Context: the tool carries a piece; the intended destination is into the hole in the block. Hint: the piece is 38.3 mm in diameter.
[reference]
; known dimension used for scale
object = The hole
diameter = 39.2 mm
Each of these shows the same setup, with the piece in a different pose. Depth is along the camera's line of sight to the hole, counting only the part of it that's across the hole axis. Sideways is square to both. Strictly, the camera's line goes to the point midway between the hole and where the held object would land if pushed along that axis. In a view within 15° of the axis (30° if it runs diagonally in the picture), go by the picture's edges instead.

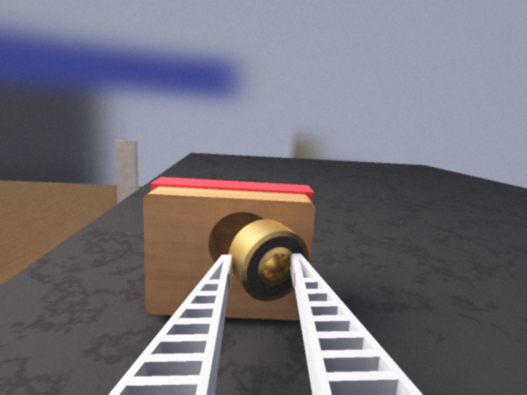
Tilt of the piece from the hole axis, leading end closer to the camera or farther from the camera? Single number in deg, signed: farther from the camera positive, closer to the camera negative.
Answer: -2
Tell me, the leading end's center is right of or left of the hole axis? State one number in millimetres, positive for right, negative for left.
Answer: 10.4
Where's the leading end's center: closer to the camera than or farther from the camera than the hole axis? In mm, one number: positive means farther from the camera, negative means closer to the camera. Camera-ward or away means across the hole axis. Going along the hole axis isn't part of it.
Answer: 0.8
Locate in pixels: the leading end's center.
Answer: x=261, y=252

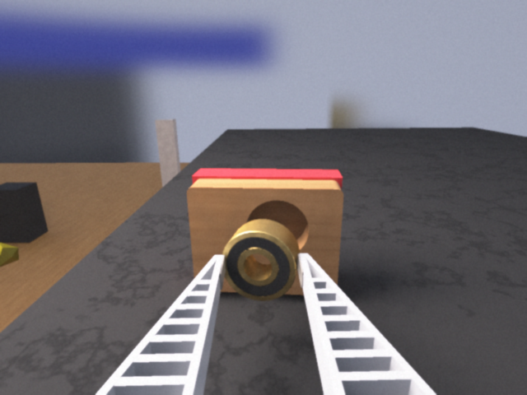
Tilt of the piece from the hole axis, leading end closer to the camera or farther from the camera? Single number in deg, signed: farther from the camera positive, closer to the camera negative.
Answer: 2
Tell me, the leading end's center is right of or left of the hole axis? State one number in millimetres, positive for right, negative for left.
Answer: -5.2
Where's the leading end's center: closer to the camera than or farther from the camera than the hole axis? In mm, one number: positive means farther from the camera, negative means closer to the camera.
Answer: 2.4
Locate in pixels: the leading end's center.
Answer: x=264, y=252

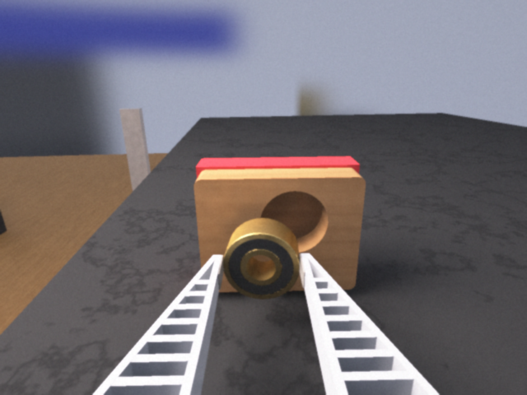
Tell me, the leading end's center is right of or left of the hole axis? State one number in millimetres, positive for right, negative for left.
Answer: -18.8
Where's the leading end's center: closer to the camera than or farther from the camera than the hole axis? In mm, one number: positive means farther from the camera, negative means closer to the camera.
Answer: 7.7
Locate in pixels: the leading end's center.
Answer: x=263, y=250

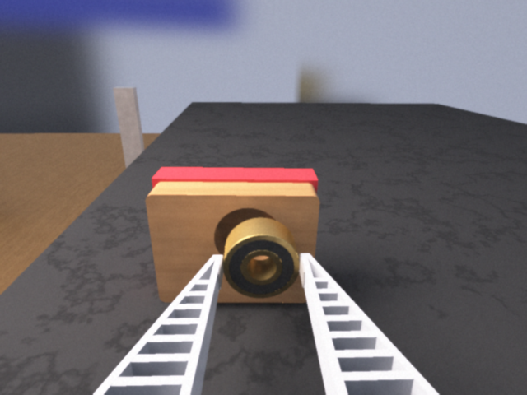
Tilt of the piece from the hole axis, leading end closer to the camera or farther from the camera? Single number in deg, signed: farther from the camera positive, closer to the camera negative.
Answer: 0
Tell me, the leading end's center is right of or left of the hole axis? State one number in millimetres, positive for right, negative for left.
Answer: 7.0
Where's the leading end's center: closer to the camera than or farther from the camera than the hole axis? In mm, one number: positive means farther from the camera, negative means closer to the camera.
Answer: 0.5
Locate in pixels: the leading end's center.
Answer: x=260, y=248

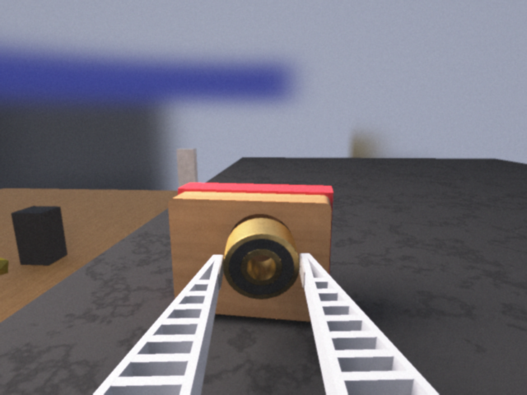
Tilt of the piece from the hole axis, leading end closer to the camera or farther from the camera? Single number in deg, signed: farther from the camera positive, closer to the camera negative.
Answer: -4
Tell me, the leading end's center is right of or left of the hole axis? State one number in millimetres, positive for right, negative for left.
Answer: 0.8
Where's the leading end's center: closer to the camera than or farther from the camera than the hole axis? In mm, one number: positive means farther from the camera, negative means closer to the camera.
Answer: -2.4
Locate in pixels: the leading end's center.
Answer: x=261, y=250

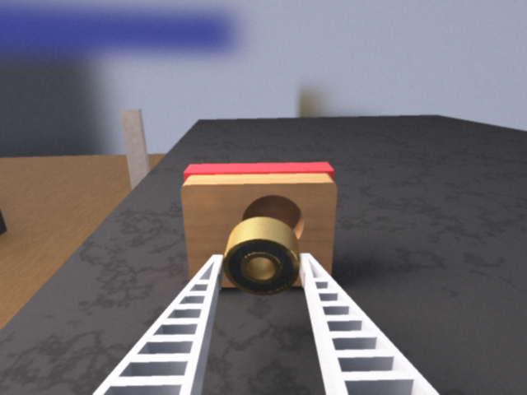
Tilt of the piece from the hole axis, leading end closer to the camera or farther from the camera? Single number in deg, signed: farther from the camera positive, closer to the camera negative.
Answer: -10
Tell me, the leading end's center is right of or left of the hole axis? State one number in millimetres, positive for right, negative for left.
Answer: -6.1
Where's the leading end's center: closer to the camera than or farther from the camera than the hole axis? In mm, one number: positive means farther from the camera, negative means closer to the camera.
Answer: -0.6
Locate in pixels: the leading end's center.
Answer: x=263, y=246

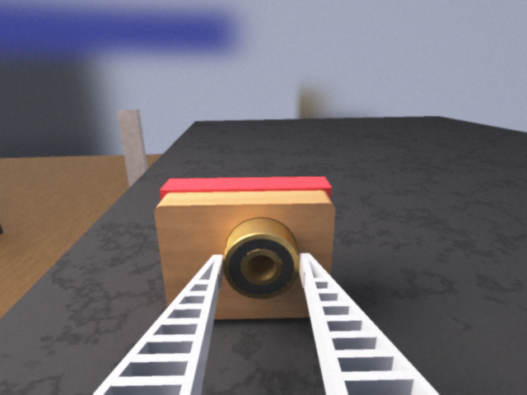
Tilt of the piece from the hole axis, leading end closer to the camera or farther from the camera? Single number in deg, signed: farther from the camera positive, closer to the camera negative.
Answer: 0
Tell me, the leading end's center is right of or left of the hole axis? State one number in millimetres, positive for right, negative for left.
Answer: 0.0
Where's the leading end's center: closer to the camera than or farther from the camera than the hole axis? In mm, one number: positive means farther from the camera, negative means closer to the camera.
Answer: 0.0
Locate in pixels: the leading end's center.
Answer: x=261, y=250

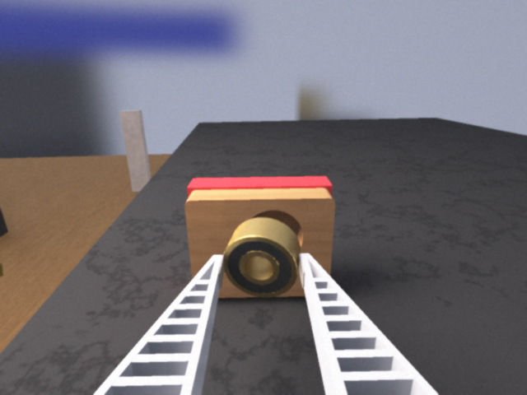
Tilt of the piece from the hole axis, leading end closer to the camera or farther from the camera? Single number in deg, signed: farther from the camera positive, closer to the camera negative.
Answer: -5
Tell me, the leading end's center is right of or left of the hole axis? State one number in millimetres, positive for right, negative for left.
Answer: -4.8
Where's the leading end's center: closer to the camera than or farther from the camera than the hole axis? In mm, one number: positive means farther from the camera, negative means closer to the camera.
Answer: -11.3
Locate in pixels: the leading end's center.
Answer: x=265, y=248
